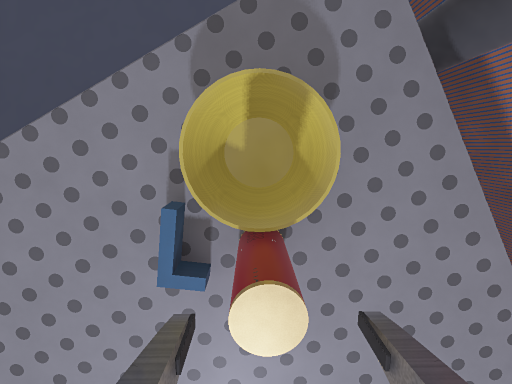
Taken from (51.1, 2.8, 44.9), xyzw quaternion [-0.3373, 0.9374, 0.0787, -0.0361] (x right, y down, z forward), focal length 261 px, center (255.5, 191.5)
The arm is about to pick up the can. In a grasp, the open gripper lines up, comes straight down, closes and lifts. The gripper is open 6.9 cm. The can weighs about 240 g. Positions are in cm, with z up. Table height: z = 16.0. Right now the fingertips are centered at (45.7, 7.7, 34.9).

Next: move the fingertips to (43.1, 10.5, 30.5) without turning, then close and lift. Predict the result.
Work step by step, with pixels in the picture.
Open fingertips: (217, 328) and (328, 326)
Their height above the table: 14.5 cm
Way in: clear.
Between the pads: nothing. They close 1.1 cm short of it.
Answer: The fingers miss it, and close on air.

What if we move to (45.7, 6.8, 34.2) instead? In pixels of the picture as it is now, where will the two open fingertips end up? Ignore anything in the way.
(210, 295) and (364, 294)

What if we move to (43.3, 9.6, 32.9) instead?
(218, 347) and (350, 345)

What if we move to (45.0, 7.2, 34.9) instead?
(216, 321) and (378, 318)

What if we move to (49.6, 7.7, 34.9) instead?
(118, 265) and (288, 263)
